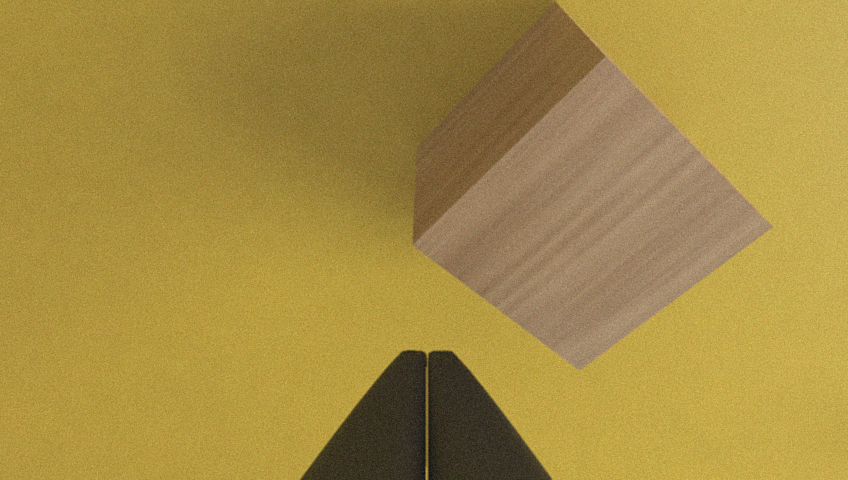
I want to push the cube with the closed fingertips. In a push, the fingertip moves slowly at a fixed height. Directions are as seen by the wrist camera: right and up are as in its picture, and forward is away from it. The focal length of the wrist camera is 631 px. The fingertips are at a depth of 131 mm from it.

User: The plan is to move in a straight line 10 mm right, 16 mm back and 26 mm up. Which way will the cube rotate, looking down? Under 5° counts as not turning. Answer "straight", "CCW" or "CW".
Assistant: CW

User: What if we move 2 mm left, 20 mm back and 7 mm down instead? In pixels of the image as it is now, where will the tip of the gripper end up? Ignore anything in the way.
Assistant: (415, 421)

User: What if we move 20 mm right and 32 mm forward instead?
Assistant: (503, 336)
